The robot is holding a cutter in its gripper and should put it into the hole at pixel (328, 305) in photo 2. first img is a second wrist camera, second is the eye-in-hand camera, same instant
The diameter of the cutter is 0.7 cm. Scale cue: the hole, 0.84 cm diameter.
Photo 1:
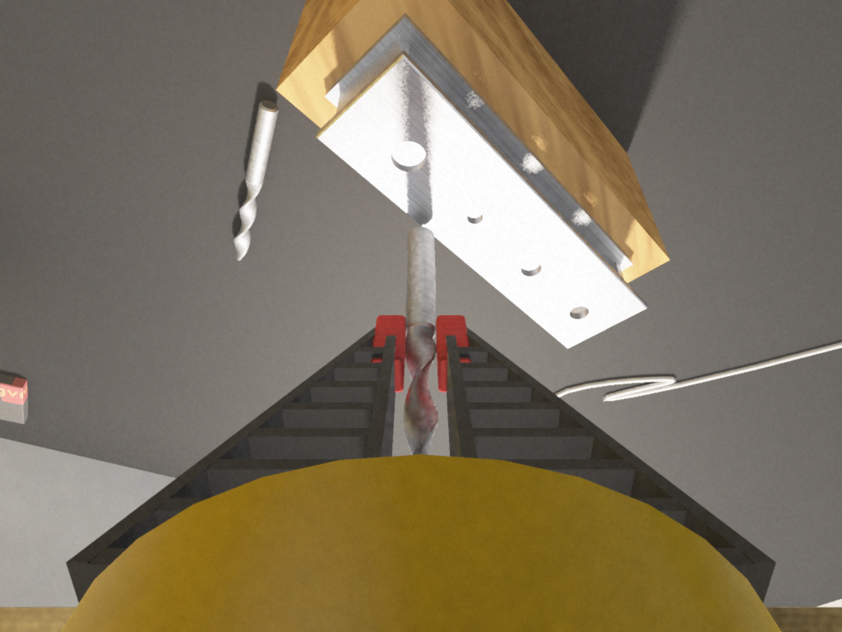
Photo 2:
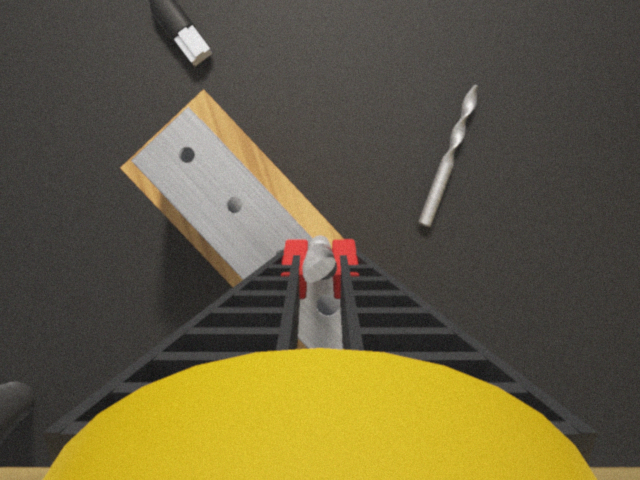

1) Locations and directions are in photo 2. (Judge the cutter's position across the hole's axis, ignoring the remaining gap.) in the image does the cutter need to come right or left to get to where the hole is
right
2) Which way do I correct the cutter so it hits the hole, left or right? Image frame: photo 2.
right
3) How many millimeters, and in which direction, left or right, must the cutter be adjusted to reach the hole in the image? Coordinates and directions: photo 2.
2.9 mm, right
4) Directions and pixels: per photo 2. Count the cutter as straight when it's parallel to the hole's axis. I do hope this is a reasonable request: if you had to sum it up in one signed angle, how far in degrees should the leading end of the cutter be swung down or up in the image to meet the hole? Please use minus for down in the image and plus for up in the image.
-2°
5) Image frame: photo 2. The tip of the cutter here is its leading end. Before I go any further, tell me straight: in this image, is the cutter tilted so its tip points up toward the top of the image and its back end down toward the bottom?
Yes
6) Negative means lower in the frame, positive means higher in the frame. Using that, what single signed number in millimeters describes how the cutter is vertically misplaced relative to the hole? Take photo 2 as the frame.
+21.7 mm
